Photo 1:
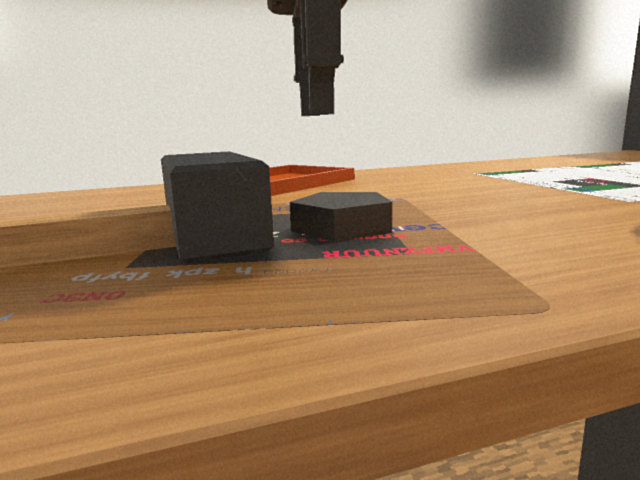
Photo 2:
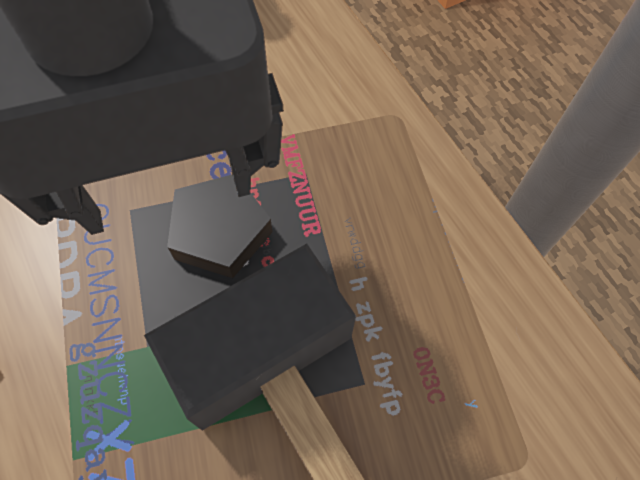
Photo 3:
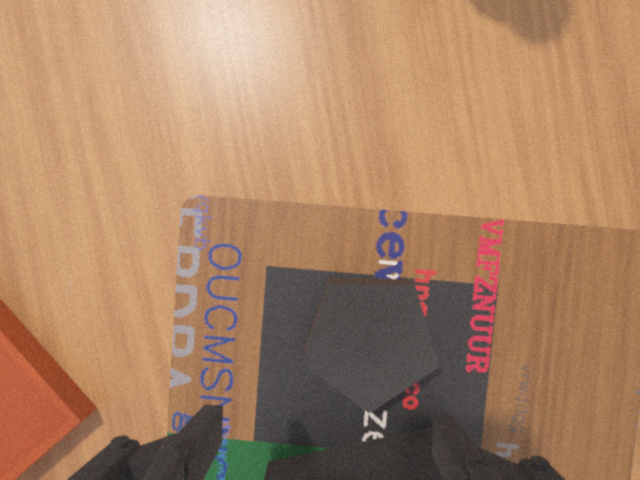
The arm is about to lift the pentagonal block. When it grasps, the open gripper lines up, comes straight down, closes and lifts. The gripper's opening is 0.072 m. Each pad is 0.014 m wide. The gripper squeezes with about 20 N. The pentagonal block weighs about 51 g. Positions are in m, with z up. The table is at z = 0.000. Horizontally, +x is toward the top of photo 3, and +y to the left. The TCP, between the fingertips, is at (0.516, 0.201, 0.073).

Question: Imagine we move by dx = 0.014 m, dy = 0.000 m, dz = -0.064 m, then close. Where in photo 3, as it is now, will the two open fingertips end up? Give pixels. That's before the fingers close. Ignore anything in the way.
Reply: (257, 331) and (399, 336)

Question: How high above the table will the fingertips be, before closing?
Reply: 0.009 m

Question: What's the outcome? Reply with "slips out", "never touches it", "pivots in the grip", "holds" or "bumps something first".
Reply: bumps something first
